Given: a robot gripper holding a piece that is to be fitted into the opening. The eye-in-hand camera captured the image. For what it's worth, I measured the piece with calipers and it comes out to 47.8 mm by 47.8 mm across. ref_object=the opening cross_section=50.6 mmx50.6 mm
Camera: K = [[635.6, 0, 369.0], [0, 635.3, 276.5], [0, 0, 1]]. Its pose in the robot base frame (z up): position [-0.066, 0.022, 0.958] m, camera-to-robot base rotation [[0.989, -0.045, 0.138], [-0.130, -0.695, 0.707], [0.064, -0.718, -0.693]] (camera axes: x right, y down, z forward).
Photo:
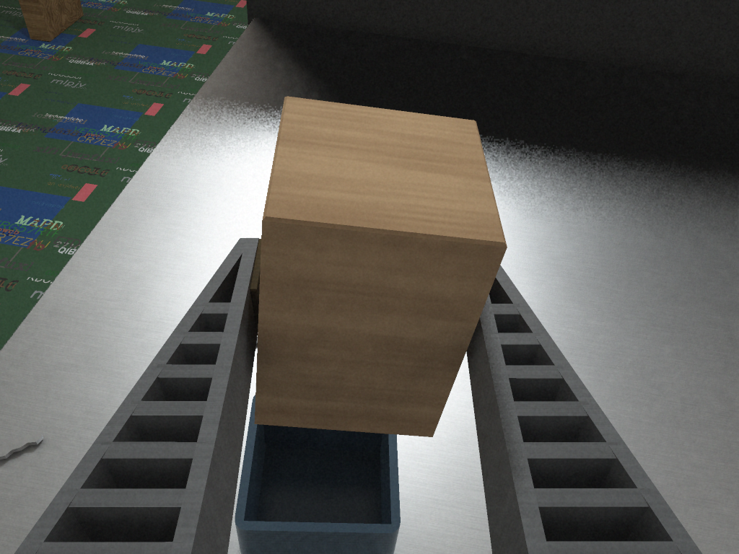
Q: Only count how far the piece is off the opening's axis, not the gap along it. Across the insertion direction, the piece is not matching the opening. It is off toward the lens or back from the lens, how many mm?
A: Toward the lens, 6.3 mm.
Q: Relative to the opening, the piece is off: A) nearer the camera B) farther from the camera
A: A
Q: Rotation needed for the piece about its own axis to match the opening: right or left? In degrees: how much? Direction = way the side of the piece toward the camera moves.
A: 0°
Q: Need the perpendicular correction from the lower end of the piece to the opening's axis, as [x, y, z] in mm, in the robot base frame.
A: [-6.0, 7.1, 0.0]
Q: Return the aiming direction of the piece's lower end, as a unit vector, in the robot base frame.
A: [-0.08, 0.01, -1.00]
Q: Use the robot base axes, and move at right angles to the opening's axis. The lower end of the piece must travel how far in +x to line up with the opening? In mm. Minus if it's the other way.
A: -6.0
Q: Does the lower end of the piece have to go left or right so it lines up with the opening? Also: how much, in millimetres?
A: Left, 6.9 mm
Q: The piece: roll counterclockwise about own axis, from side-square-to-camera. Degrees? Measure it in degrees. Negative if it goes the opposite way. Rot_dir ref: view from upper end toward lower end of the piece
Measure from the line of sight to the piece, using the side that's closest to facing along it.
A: 7
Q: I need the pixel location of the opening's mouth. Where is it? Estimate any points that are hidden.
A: (321, 456)
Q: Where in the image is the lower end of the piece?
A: (346, 361)
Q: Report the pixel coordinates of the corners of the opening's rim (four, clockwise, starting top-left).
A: (260, 397), (387, 401), (391, 524), (243, 520)
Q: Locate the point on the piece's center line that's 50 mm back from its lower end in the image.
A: (371, 232)
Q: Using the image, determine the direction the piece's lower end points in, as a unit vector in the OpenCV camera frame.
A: [-0.14, 0.71, 0.68]
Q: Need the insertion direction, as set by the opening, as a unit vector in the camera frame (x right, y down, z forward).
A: [-0.06, 0.72, 0.69]
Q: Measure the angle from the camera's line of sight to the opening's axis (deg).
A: 30°
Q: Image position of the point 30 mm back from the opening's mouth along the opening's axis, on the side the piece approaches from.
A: (322, 410)
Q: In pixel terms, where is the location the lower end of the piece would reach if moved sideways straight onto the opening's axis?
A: (324, 344)
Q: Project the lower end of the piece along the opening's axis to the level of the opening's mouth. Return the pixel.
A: (339, 472)
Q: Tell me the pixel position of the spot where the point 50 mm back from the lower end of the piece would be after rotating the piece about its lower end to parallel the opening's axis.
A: (354, 231)
